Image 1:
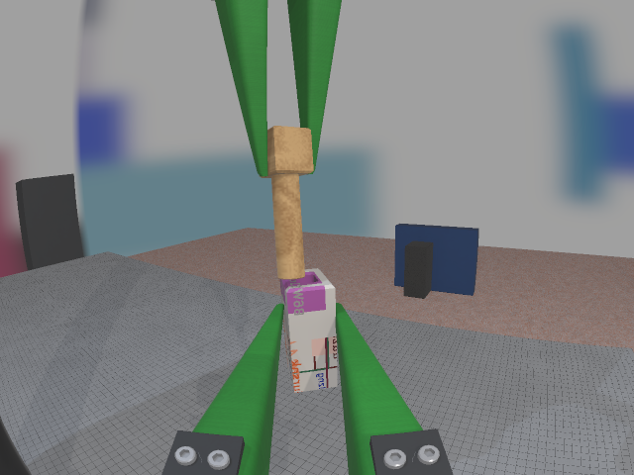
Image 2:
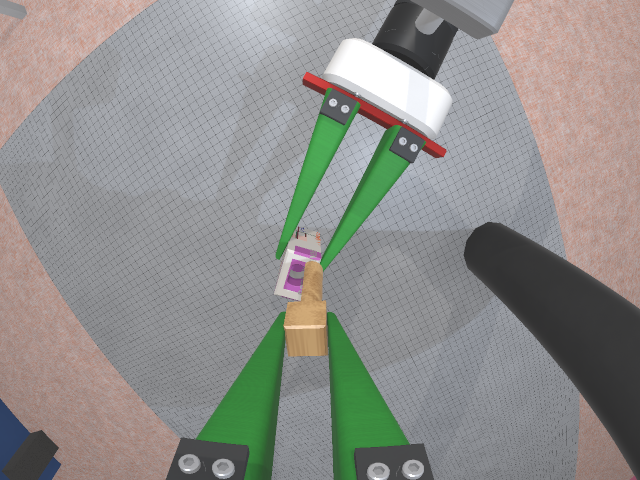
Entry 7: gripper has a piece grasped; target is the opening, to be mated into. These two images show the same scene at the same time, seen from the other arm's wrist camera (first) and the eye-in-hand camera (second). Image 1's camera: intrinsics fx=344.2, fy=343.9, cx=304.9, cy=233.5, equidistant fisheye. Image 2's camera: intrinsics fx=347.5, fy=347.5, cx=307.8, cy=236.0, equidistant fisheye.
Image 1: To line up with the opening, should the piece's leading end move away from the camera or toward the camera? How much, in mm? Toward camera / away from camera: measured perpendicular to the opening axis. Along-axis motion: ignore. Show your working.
Image 1: tip at [292, 277], opening at [306, 278]
Image 2: tip at [312, 270], opening at [296, 275]
Let g be the gap along the axis, d the offset away from image 1's camera, and s the offset to the right in image 1
s ≈ -6.5 mm
In image 1 it looks 1.0 mm out along the axis: 0.96 g + 0.28 d + 0.01 s = 1.0
In image 2 it looks -4.0 mm out along the axis: 0.42 g + 0.86 d - 0.28 s = -4.0
Solving: g = 3.6 mm, d = -8.5 mm
Answer: 8.5 mm away
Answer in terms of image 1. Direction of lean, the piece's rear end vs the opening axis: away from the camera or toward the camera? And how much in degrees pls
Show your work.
If it were straight, the piece would be seen about 74° from end-on
It's seen about 80° from end-on
Its rear end leans 80 - 74 = 6° away from the camera, so its tip points toward the camera
Answer: 6° away
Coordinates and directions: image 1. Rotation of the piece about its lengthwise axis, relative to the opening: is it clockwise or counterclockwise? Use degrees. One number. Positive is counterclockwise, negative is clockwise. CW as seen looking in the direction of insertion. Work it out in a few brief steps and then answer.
Across its tip, its midline runs from [282, 278] to [302, 275]
Matched to the opening, that would run from [280, 277] to [303, 276]
So it's rolled about 21° counterclockwise
Answer: 21
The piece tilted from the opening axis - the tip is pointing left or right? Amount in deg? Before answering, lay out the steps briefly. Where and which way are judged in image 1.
Tip at [292, 277]
50 mm back along its center line: [285, 165]
If it were straight, that would be at [285, 164]
The difference has a component of 0.9 px left
At about 2.29 px/mm, that's 0.9 / 2.29 = 0.4 mm
Its rear end leans asin(0.4 / 50) = 0° that way
Answer: 0°
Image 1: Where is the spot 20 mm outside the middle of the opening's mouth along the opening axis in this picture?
[304, 237]
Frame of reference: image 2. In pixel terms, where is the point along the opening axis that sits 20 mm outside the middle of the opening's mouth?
[295, 290]
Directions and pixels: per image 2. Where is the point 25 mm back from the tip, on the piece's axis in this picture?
[310, 292]
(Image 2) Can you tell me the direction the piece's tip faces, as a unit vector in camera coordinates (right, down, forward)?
[0.05, -0.40, 0.92]
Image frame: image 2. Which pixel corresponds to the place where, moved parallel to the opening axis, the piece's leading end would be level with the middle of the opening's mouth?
[312, 268]
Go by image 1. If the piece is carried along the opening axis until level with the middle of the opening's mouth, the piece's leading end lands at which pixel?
[292, 284]
